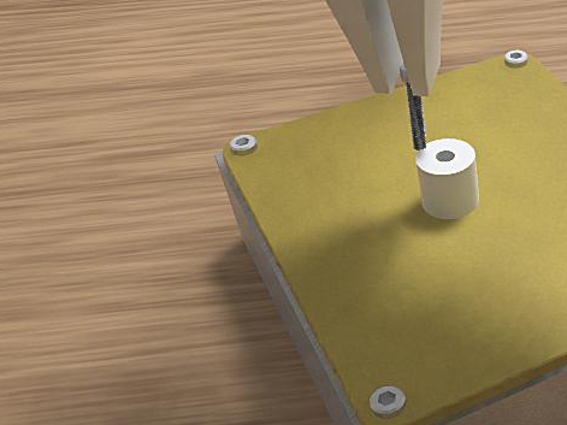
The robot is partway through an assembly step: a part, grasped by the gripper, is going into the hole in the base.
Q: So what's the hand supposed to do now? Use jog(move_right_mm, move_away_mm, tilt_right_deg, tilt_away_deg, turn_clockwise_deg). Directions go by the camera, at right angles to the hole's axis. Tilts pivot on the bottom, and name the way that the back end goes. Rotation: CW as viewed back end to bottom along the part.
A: jog(5.1, -2.4, -2, -6, 0)
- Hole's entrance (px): [445, 156]
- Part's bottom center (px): [419, 147]
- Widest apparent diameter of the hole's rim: 20 px
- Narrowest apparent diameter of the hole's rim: 12 px
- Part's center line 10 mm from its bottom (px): [415, 105]
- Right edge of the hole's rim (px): [455, 155]
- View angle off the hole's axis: 54.0 degrees
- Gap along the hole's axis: 1.3 mm
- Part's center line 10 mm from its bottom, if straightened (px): [414, 107]
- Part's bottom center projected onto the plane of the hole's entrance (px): [420, 152]
